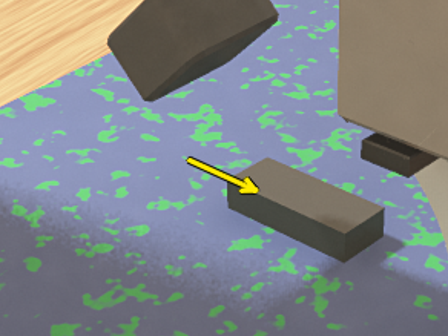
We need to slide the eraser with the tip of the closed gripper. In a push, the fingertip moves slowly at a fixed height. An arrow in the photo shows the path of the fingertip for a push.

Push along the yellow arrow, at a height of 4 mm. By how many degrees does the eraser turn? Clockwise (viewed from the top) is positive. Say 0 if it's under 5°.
0
